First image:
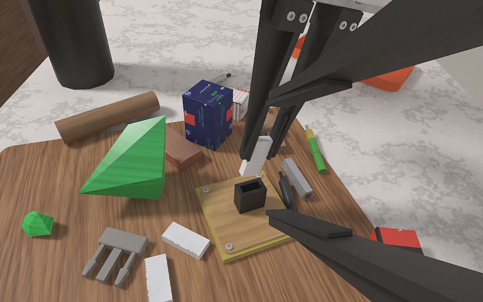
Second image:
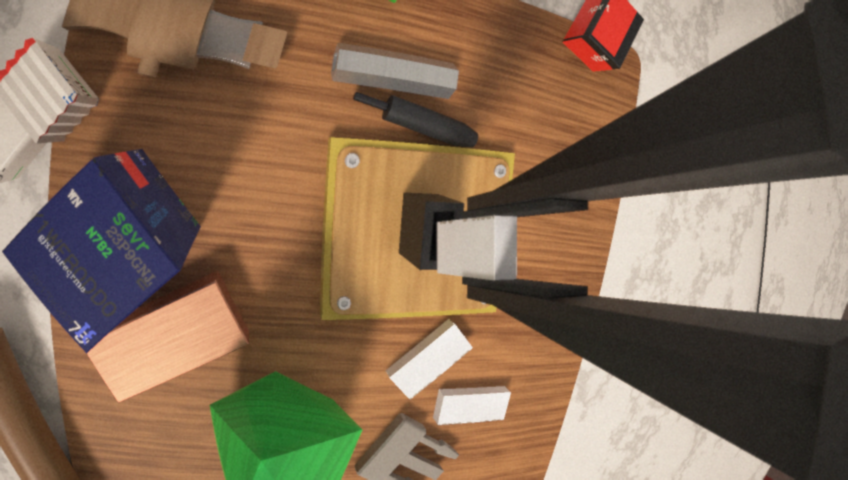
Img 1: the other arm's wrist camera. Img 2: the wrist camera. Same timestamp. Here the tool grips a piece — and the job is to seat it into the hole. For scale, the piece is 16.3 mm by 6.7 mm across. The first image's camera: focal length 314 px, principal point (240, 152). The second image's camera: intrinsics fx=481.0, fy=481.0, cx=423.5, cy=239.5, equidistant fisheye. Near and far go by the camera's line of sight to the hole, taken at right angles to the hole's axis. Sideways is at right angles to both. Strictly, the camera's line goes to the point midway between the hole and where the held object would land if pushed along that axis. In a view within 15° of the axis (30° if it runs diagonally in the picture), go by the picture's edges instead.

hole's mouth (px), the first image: (250, 186)
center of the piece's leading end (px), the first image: (249, 173)
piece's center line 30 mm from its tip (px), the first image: (259, 145)
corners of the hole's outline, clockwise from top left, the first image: (239, 185), (258, 180), (261, 187), (243, 192)
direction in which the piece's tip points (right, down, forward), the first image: [-0.26, 0.76, 0.60]
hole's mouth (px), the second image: (442, 236)
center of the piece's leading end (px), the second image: (446, 247)
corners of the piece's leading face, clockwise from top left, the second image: (437, 222), (456, 222), (455, 272), (437, 273)
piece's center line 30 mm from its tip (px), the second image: (492, 247)
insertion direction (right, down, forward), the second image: [-0.35, -0.22, 0.91]
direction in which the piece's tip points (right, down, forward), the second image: [-0.36, 0.01, 0.93]
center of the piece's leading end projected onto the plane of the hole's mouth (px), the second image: (432, 239)
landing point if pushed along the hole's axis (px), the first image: (248, 183)

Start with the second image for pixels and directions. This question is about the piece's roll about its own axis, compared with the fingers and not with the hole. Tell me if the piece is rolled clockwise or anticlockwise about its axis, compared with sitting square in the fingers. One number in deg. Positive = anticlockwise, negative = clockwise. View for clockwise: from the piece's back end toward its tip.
0

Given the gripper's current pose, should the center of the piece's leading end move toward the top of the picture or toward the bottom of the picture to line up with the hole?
up

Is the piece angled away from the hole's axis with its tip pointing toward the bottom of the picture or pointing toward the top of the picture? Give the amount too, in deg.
down, 12 degrees

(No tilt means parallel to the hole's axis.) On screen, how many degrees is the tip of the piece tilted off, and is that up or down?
12°, down

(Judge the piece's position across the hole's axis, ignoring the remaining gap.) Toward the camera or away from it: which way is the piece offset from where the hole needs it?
Toward

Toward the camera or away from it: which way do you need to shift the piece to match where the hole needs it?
Away

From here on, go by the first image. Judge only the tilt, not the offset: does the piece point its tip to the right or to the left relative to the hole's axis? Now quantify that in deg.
left, 12 degrees

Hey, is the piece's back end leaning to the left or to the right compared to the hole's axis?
right
